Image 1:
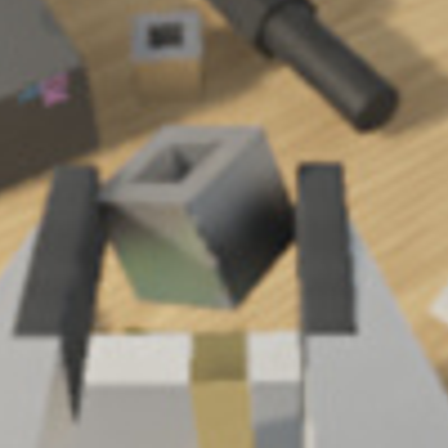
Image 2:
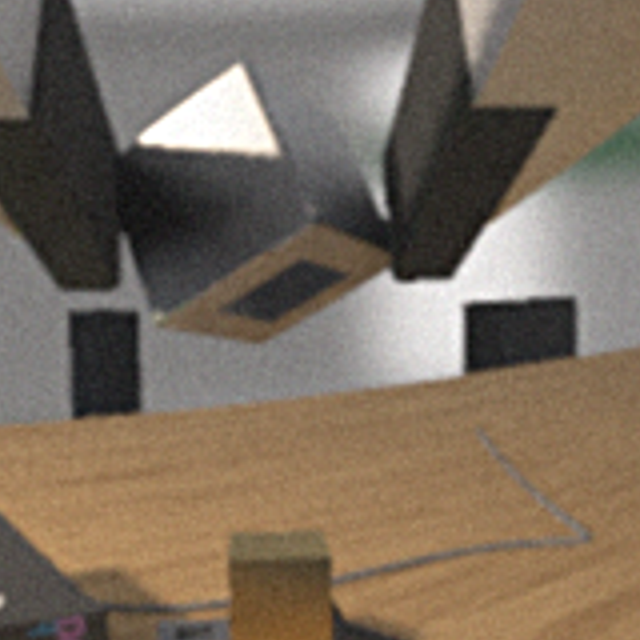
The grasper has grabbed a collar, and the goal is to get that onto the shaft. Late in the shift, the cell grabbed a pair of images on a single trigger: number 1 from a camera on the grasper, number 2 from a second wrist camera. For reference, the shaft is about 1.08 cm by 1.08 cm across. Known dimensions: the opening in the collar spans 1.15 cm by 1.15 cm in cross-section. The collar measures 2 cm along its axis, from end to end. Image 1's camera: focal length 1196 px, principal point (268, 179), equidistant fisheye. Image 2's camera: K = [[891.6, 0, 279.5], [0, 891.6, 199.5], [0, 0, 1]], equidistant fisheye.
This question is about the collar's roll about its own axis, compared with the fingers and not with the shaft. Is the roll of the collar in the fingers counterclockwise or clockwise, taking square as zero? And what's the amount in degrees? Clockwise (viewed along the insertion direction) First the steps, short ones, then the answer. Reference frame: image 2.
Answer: Across its bottom, its midline runs from (210, 338) to (367, 242)
Square in the fingers, that would run from (191, 325) to (376, 260)
So it's rolled about 34° clockwise
=> clockwise, 34°

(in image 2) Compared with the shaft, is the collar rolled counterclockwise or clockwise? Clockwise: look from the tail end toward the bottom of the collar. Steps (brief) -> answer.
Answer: Across its bottom, its midline runs from (210, 338) to (367, 242)
Matched to the shaft, that would run from (192, 327) to (377, 258)
So it's rolled about 30° clockwise
=> clockwise

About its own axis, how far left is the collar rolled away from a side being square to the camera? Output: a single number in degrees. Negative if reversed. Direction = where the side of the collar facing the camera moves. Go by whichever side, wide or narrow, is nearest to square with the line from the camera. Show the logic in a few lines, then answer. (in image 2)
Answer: Across its bottom, its midline runs from (210, 338) to (367, 242)
Square to the camera, that would run from (194, 330) to (377, 254)
So it's rolled about 24° left
=> 24

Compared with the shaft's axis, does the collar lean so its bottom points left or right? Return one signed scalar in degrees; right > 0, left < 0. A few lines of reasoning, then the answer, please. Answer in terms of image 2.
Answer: Bottom at (285, 292)
20 mm back along its center line: (225, 145)
If it were straight, that would be at (280, 110)
The difference has a component of 58.1 px left
At about 8.75 px/mm, that's 58.1 / 8.75 = 6.6 mm
Its tail end leans asin(6.6 / 20) = 19° that way, so its bottom points right
=> 19

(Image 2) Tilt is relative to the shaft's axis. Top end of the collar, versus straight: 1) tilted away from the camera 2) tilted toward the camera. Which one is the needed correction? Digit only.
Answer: 2

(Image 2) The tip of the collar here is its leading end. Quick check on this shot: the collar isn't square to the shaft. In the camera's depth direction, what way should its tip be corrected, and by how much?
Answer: Away from the camera, 22°

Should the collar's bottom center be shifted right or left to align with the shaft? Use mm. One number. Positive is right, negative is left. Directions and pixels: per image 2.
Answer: -1.7

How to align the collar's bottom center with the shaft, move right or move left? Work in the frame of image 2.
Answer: left
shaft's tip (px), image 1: (219, 355)
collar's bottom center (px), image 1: (221, 266)
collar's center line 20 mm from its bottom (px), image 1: (175, 163)
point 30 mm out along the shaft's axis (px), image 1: (210, 260)
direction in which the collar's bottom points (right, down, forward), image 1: [0.34, 0.83, 0.44]
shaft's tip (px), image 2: (277, 544)
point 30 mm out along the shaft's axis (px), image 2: (270, 275)
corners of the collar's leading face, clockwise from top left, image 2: (151, 328), (319, 221), (406, 259), (260, 346)
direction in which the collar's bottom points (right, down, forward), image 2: [0.36, 0.82, -0.44]
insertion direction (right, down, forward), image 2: [0.03, 0.99, -0.10]
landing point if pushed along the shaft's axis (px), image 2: (292, 544)
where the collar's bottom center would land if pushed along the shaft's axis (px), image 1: (228, 355)

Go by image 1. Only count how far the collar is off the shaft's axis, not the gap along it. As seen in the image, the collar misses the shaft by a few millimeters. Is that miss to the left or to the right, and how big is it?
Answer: To the right, 1.7 mm
